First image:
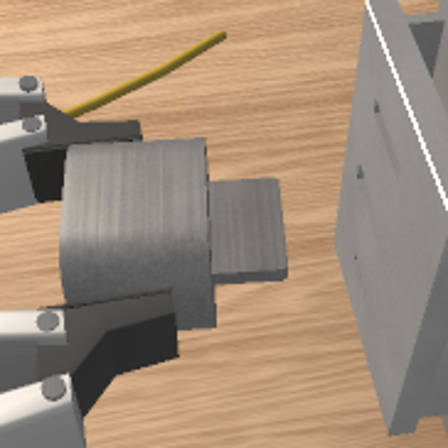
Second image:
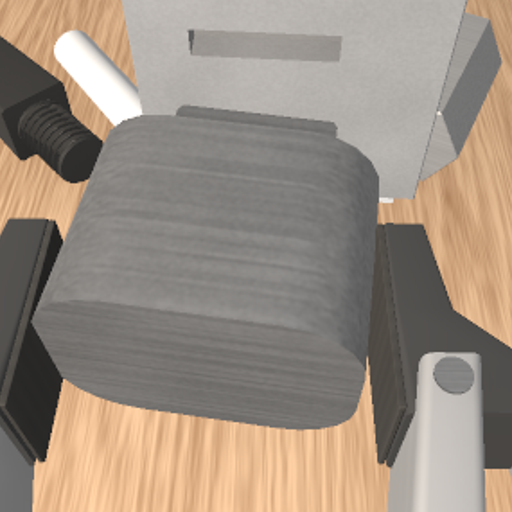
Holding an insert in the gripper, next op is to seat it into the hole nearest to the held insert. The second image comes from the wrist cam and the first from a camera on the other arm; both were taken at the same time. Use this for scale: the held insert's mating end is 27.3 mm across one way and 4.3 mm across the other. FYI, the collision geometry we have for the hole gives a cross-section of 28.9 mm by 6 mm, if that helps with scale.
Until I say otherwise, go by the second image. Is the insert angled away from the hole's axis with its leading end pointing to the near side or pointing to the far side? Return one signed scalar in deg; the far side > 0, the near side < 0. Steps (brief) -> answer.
If it were straight, the insert would be seen about 42° from end-on
It's seen about 45° from end-on
Its back end leans 45 - 42 = 3° to the far side, so its leading end points to the near side
=> -3
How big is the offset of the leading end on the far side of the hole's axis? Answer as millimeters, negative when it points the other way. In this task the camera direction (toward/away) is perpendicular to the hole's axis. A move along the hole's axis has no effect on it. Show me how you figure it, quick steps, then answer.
The second image: leading end at [258, 122], hole at [265, 46]
The first image: leading end at [283, 227], hole at [372, 215]
Let g be the gap along the axis, d the offset away from the second image's camera, and s the offset to the right in the second image
s ≈ 0.0 mm
In the second image it looks 12.6 mm out along the axis: 0.59 g + 0.81 d = 12.6
In the first image it looks 20.3 mm out along the axis: 0.97 g + 0.2 d - 0.14 s = 20.3
Solving: g = 20.9 mm, d = 0.4 mm
=> 0.4
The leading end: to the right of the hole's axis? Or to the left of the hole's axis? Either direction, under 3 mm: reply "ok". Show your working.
Leading end at [258, 122], hole at [265, 46]
Gap along the axis ≈ 20.9 mm
Pushed straight in, it lands at [264, 47]
Its miss has a component of 0.2 px left
Scale that way ≈ 5.25 px/mm
Offset = 0.2 / 5.25 = 0.0 mm
=> ok
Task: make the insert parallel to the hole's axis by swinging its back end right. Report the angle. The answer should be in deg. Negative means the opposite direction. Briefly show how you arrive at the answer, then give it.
Leading end at [258, 122]
30 mm back along its center line: [225, 265]
If it were straight, that would be at [245, 263]
The difference has a component of 20.5 px left
At about 6.88 px/mm, that's 20.5 / 6.88 = 3.0 mm
Its back end leans asin(3.0 / 30) = 6° that way, so its leading end points right
=> 6
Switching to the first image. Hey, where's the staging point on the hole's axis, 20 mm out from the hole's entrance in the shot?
[287, 225]
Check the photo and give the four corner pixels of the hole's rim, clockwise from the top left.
[359, 161], [390, 256], [386, 272], [356, 178]
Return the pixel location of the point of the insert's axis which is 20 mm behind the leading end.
[196, 232]
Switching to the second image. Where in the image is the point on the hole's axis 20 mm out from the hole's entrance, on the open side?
[258, 117]
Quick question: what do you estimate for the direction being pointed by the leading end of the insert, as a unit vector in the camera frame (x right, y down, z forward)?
[0.14, -0.80, 0.58]
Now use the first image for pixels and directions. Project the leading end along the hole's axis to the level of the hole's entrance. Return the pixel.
[372, 216]
